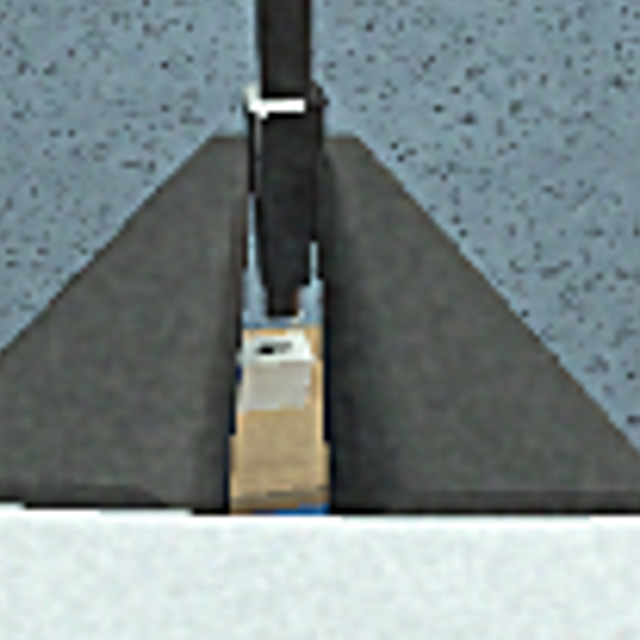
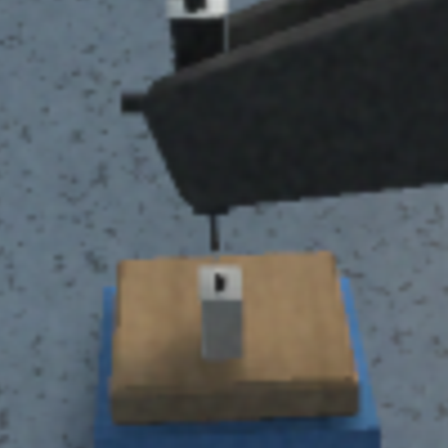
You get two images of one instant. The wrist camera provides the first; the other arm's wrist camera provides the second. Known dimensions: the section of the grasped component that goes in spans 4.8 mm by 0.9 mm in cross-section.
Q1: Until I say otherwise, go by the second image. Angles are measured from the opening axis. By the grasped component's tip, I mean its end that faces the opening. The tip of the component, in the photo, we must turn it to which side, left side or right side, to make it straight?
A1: left
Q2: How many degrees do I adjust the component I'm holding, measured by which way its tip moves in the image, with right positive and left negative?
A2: -2.0°
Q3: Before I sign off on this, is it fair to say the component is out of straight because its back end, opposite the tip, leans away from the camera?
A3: No
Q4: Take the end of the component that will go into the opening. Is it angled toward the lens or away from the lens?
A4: Away from the lens
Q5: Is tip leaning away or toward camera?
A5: away
